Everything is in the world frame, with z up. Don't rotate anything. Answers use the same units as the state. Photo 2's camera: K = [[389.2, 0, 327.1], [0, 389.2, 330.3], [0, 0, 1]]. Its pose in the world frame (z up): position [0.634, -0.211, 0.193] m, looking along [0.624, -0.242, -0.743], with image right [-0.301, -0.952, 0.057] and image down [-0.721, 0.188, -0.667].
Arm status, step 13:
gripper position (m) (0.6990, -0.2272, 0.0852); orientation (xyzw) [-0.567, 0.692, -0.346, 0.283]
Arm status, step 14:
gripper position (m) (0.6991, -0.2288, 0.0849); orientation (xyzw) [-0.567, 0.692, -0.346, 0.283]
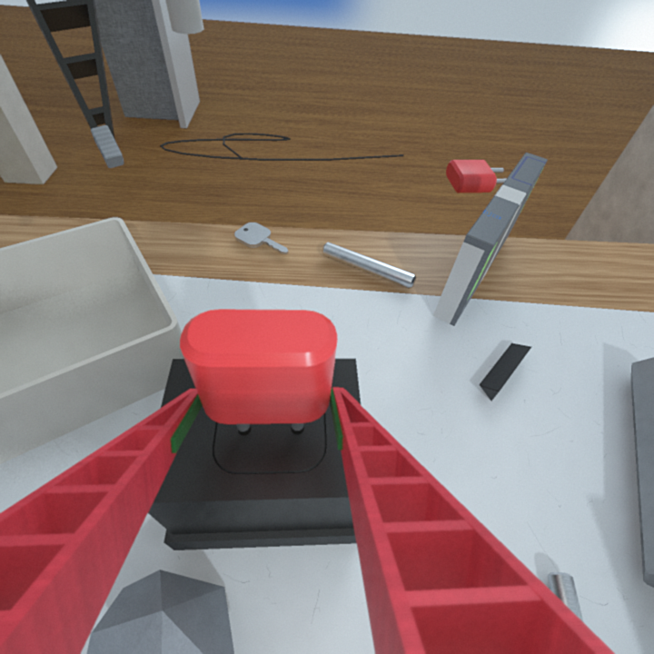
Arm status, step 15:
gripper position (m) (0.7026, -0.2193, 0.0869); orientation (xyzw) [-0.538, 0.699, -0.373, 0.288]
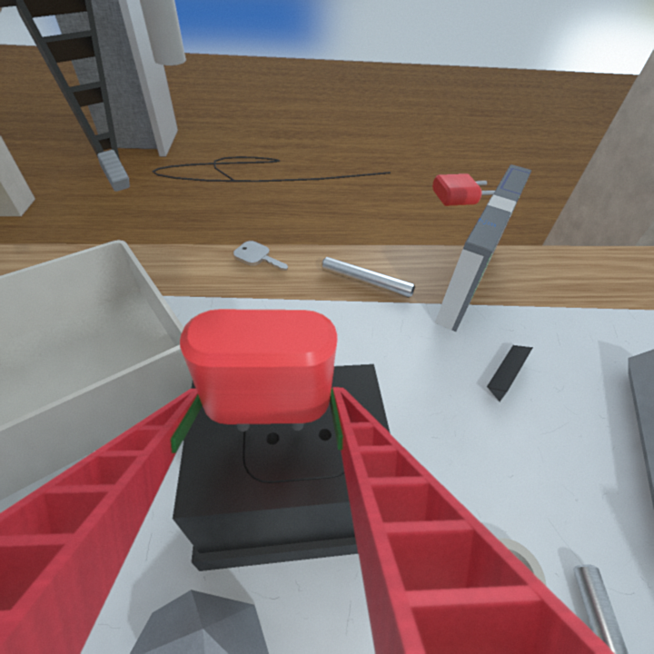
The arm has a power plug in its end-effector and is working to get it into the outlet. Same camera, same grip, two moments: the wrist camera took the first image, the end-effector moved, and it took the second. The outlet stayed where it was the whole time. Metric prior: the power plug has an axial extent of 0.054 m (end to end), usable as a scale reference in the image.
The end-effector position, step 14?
(0.6991, -0.2288, 0.0849)
